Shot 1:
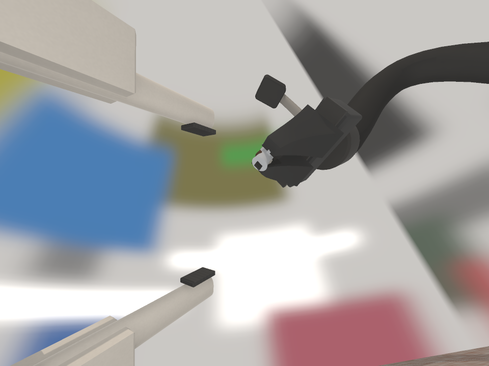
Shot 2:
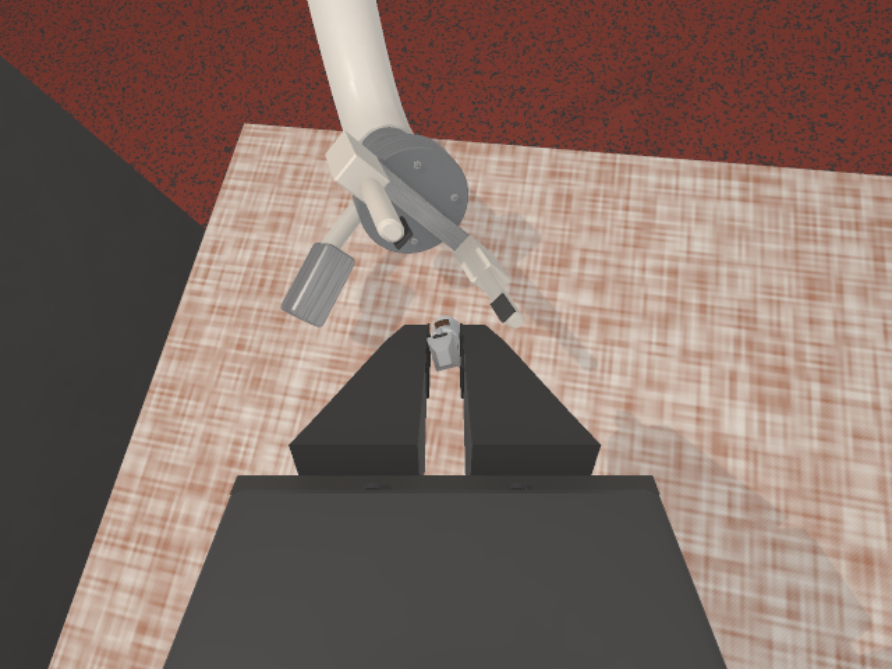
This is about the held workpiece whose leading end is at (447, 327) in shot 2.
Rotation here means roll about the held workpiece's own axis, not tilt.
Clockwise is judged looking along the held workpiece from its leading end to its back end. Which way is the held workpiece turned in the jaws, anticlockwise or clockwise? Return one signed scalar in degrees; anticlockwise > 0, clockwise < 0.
-15

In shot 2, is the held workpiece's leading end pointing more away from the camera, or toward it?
away
